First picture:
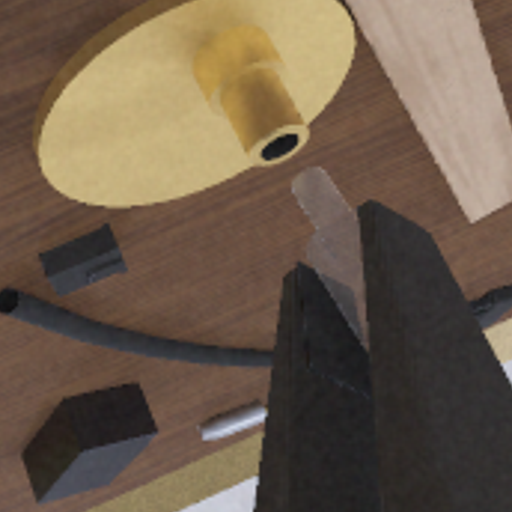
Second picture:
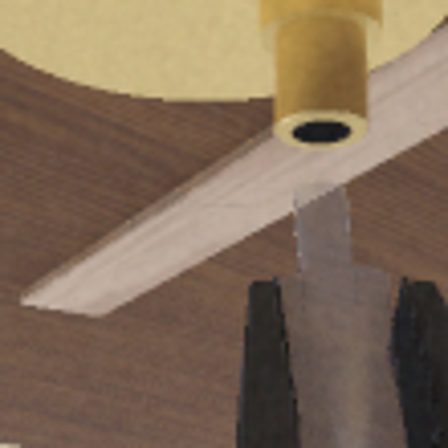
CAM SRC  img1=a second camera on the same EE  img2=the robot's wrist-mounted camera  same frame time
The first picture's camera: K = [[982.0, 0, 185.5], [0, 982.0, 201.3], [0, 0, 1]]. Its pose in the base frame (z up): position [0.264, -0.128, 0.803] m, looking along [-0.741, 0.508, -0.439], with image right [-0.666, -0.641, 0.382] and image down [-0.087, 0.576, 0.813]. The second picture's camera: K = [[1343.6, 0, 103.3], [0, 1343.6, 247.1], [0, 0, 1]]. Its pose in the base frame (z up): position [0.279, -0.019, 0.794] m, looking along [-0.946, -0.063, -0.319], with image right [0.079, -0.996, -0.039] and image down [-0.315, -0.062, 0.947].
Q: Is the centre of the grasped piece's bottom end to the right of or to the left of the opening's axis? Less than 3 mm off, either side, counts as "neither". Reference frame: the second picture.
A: neither
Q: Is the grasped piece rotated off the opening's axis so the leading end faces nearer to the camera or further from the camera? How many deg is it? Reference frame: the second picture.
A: nearer, 1°
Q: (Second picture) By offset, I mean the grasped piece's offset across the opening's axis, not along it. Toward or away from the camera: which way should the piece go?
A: Toward the camera
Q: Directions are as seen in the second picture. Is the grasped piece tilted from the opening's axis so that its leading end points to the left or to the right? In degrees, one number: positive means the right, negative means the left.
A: -5
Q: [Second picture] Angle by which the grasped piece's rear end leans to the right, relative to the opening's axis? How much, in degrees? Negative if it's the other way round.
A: 5
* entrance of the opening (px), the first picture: (280, 147)
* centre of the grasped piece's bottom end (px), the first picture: (306, 178)
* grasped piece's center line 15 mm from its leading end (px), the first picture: (350, 245)
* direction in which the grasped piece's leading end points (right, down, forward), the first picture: [-0.43, -0.76, 0.48]
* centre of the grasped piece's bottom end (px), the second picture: (318, 190)
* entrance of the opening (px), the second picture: (321, 132)
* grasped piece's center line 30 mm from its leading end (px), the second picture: (343, 424)
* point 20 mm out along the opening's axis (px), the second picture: (323, 283)
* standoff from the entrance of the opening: 7 mm
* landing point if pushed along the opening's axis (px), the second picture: (318, 141)
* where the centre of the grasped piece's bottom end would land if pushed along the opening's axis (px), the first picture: (290, 148)
